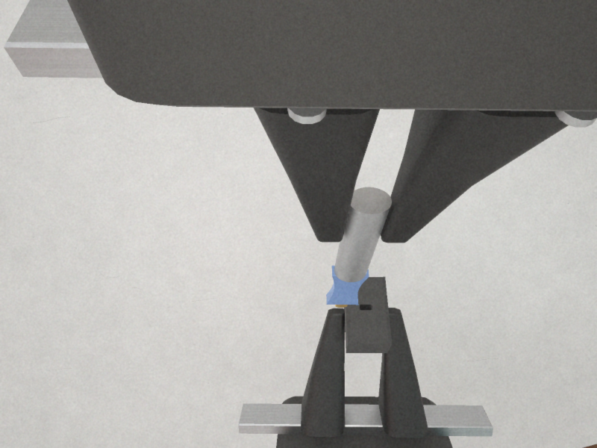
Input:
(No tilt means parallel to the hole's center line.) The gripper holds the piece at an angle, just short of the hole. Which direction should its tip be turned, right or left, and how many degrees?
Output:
Right, 4 degrees
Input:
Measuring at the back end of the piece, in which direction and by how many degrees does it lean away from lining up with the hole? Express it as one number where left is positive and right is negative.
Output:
-4°
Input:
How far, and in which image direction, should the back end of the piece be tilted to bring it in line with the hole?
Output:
4° to the left
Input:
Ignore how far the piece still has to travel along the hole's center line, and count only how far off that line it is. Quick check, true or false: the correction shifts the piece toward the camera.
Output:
False
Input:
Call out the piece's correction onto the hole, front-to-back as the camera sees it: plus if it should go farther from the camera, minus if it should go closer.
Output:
+5.3 mm
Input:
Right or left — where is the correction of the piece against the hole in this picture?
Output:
Right
